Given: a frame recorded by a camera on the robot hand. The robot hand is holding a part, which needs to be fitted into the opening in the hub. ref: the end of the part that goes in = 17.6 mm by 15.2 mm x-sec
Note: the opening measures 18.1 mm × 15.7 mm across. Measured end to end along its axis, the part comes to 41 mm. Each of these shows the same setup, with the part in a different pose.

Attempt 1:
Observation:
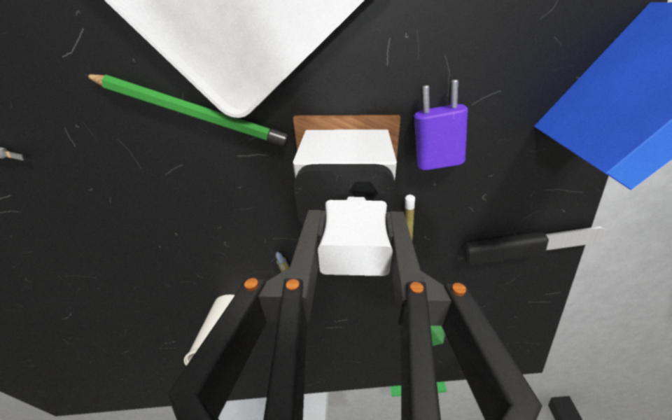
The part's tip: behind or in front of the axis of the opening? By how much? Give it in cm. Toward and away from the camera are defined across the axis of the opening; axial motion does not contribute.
0.3 cm behind
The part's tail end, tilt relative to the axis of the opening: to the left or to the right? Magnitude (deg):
0.8° left
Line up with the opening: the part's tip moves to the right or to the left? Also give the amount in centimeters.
0.4 cm right
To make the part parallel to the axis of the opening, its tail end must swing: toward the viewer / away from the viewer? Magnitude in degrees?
1.3° toward
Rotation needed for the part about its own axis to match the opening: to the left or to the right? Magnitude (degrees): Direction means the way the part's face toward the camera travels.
0.8° left
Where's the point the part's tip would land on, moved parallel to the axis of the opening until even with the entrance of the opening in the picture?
(355, 197)

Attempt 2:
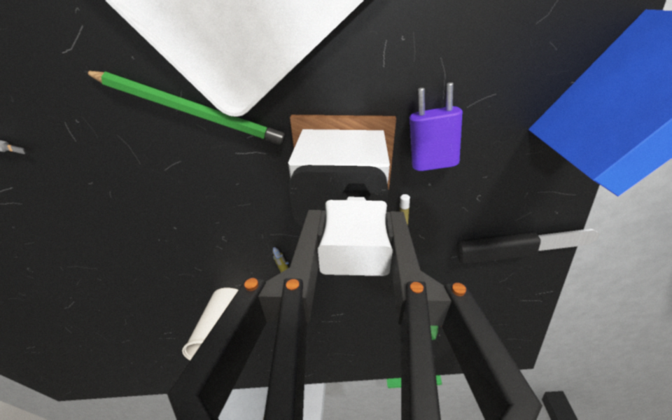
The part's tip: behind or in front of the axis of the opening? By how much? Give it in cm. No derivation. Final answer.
0.0 cm
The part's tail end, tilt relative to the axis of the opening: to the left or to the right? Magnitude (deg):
0.0°
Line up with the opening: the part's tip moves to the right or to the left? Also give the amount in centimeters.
0.0 cm
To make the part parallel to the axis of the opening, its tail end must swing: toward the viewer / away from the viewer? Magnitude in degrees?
0.0°
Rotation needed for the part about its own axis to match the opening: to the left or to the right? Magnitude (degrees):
0.0°
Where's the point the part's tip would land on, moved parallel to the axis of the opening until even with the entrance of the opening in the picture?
(356, 194)

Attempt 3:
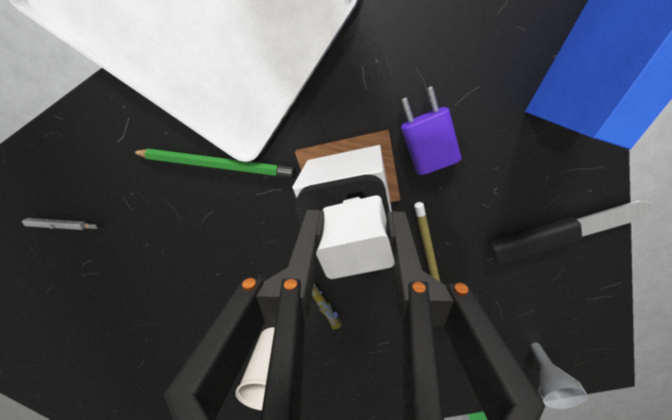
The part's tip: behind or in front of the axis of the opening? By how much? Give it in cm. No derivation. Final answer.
0.6 cm in front
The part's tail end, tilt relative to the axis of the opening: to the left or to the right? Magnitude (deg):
3.6° right
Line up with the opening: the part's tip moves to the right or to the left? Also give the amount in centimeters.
0.1 cm right
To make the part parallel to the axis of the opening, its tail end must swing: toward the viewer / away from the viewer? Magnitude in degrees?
3.6° toward
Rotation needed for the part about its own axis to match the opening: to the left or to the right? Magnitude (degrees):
2.0° right
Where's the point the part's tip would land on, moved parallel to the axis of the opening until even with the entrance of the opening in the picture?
(356, 194)

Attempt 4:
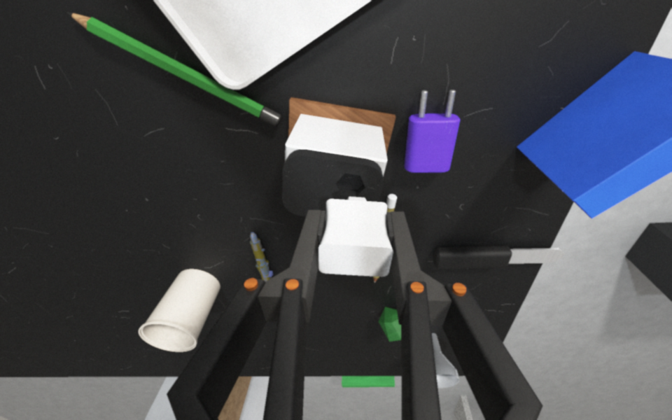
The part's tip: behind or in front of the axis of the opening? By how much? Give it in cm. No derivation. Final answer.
0.5 cm behind
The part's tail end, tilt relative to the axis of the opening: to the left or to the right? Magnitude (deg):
0.0°
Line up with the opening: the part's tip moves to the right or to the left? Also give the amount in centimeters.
0.4 cm left
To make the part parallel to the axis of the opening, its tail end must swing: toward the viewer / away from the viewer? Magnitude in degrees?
0.0°
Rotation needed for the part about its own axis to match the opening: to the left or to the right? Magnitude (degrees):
5.4° right
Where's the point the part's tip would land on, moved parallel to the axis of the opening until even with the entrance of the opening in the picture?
(356, 192)

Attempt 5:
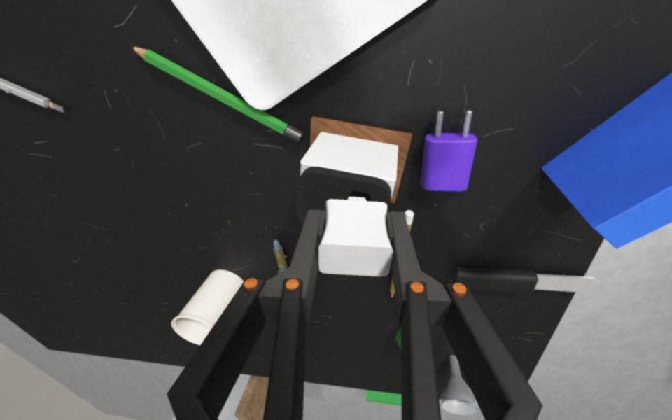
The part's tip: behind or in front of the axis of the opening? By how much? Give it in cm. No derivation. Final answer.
0.6 cm in front
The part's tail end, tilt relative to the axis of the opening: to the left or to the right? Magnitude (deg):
7.8° right
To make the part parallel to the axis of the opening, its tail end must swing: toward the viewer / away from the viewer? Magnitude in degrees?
0.3° toward
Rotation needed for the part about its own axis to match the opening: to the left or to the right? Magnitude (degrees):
3.5° right
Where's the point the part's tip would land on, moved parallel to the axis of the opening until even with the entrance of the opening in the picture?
(359, 193)

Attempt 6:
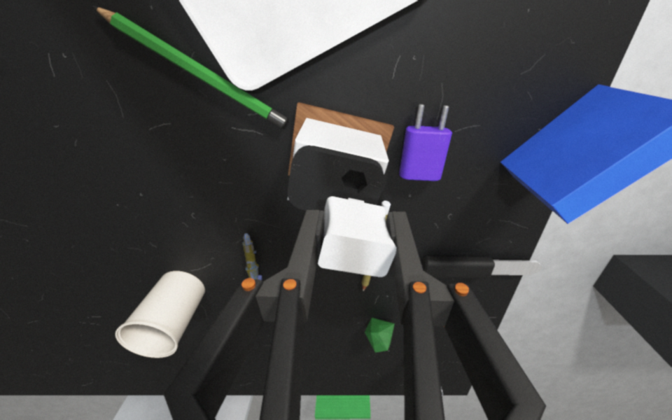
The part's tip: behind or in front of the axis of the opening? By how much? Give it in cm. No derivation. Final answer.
0.5 cm behind
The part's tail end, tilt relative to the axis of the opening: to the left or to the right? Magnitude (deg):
2.4° right
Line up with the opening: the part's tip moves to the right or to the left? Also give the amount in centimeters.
0.1 cm right
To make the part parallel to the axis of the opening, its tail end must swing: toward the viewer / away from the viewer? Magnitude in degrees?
1.3° away
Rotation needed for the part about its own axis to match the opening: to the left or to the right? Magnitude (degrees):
1.0° left
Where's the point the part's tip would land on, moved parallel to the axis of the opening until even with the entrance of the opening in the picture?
(352, 188)

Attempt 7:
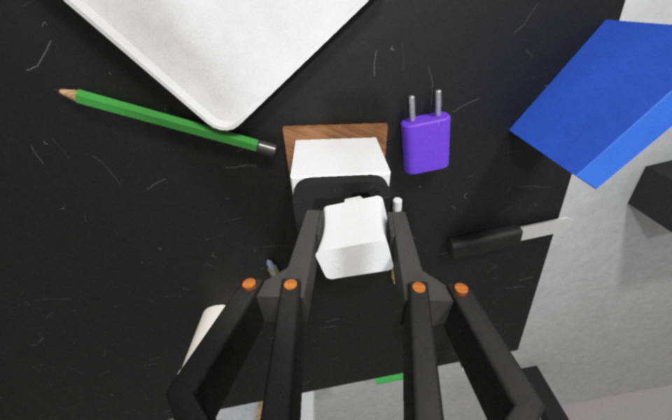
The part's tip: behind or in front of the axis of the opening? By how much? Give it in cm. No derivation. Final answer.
0.7 cm in front
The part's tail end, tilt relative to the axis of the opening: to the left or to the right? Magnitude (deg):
6.8° left
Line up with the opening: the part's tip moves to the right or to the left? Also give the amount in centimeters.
0.3 cm right
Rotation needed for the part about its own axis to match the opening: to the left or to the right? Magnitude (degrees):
15.2° right
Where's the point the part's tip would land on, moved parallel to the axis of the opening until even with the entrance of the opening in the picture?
(353, 195)

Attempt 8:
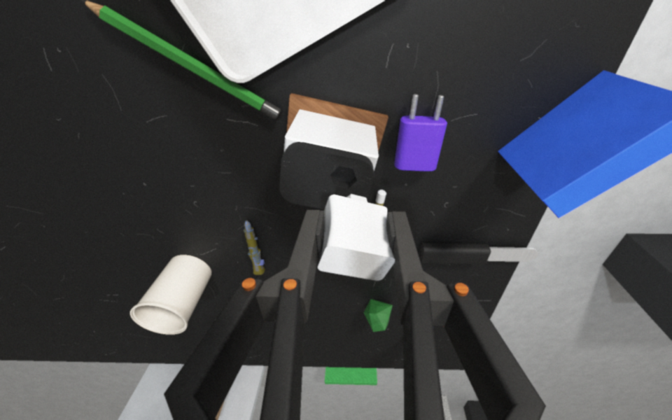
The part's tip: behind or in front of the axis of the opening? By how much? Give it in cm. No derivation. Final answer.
0.1 cm in front
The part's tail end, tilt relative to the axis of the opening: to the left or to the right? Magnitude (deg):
2.5° right
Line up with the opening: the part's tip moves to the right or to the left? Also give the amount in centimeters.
0.7 cm left
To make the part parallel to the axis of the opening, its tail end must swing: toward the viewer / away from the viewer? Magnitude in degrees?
6.0° toward
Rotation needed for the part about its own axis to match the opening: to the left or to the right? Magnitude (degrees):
5.9° left
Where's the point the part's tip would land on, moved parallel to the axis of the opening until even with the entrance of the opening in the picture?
(354, 177)
